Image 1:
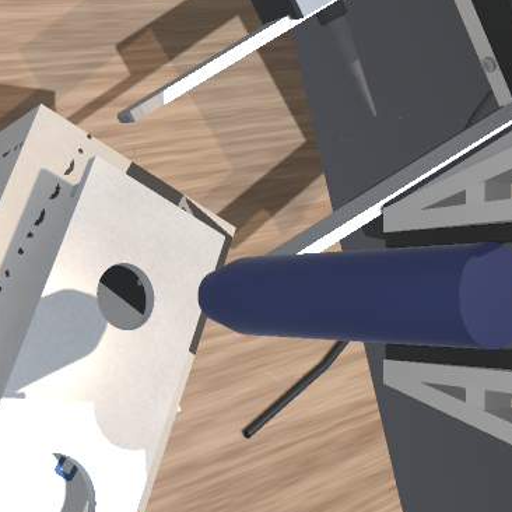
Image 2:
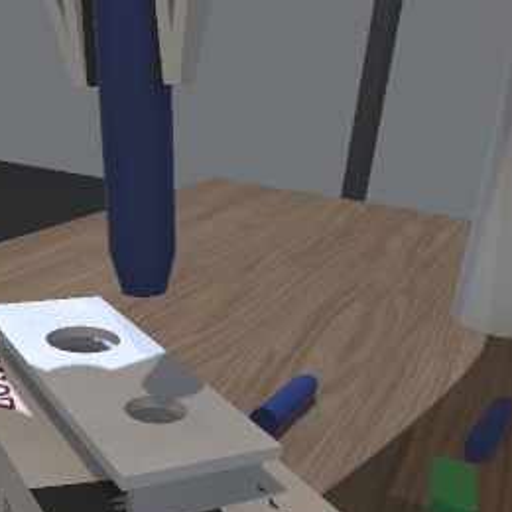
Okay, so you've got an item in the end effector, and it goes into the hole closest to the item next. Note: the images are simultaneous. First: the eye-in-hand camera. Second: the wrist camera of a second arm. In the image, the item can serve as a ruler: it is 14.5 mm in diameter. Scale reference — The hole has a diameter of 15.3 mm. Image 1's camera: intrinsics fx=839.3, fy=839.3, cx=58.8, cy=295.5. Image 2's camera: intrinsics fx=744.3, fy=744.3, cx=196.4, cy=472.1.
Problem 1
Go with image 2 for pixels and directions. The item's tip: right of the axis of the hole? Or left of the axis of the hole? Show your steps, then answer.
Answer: Tip at [144, 291], hole at [155, 409]
Gap along the axis ≈ 28.8 mm
Pushed straight in, it lands at [139, 408]
Its miss has a component of 16.8 px left
Scale that way ≈ 4.16 px/mm
Offset = 16.8 / 4.16 = 4.0 mm
Final answer: Left
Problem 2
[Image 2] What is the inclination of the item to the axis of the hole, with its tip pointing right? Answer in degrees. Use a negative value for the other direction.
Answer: 5
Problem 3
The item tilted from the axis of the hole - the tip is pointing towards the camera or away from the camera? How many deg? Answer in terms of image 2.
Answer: Towards, 4°
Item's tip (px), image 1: [217, 295]
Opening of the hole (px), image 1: [126, 296]
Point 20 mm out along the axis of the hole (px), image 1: [178, 285]
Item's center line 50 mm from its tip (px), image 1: [442, 295]
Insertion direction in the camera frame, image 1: [-0.47, 0.11, 0.88]
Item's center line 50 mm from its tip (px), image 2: [132, 28]
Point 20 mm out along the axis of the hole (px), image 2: [160, 330]
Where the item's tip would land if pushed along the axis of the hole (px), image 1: [136, 310]
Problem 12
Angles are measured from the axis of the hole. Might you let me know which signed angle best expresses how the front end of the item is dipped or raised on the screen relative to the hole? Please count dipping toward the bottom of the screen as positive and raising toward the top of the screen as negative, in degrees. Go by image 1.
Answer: -6°
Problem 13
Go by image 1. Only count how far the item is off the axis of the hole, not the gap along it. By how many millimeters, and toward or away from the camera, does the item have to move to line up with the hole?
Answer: 2.2 mm toward the camera.
